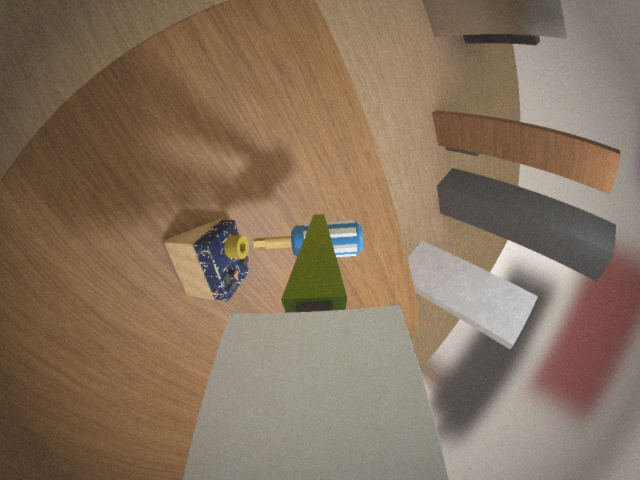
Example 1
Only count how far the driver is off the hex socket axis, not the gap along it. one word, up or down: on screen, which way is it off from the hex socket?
up
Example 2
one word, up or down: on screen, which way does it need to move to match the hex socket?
down
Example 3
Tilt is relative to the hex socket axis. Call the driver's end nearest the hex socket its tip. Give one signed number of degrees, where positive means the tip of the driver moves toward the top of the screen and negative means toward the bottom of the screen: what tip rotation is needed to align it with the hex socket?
6
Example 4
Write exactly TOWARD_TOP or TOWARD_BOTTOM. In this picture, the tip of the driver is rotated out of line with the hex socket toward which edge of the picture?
TOWARD_BOTTOM
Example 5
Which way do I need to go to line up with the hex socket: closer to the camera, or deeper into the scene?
Deeper into the scene.
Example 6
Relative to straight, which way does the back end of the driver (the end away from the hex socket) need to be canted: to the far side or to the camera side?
Camera side
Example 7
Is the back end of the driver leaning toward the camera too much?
No
